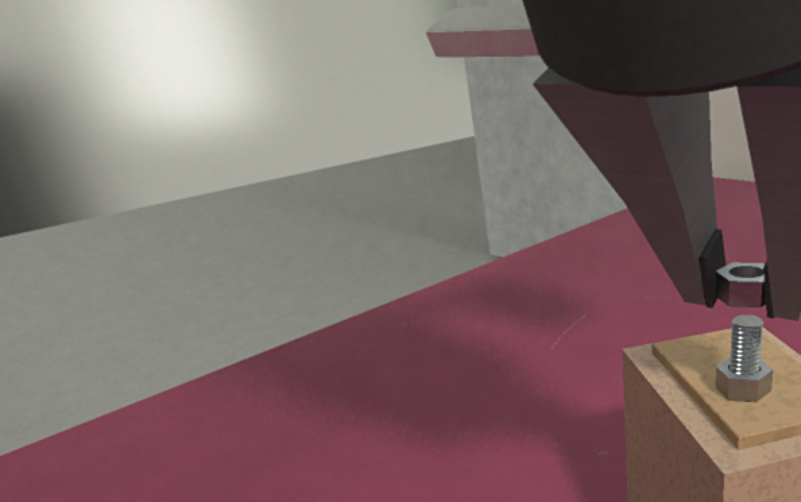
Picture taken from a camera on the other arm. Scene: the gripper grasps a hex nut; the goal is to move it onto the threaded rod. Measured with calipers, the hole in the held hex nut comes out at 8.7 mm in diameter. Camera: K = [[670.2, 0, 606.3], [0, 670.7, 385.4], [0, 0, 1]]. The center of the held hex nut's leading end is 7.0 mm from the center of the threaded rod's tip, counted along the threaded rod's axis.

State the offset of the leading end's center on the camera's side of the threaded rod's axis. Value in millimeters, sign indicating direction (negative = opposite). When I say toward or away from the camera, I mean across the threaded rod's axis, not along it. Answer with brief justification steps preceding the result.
Leading end at (745, 298), threaded rod at (747, 320)
Gap along the axis ≈ 7.0 mm
Pushed straight on, it lands at (743, 324)
Its miss has a component of 3.7 px towards the camera
Scale that way ≈ 1.62 px/mm
Offset = 3.7 / 1.62 = 2.3 mm
=> 2.3

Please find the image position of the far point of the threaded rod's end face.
(747, 314)

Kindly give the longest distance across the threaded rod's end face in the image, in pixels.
31 px

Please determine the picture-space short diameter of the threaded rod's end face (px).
12 px

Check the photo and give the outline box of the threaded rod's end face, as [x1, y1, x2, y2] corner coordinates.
[732, 314, 762, 326]

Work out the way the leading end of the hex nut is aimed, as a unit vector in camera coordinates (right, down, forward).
[0.04, 0.87, 0.49]

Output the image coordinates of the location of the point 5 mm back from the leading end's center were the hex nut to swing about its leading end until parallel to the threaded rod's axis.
(746, 278)
